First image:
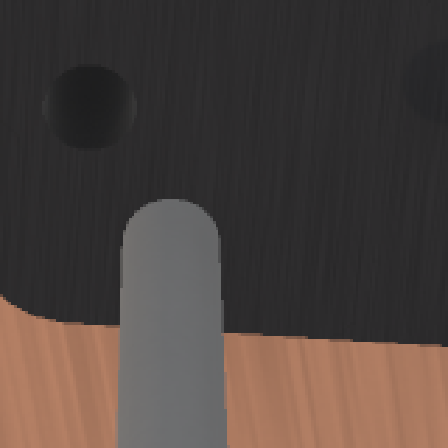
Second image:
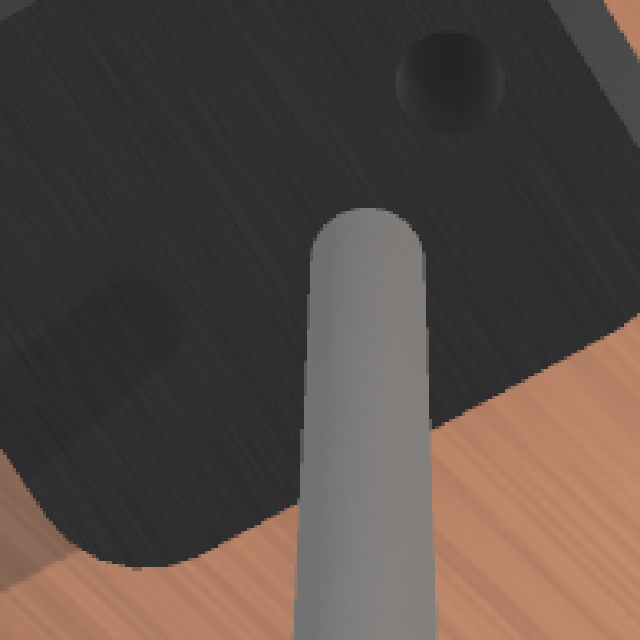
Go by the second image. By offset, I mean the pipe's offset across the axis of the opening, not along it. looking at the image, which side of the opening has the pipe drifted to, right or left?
left
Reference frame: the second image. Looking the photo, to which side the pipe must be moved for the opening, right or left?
Right
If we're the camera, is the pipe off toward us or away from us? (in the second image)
away from us
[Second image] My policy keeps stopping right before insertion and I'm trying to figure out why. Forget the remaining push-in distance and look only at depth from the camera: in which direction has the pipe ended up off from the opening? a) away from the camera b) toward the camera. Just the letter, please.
a
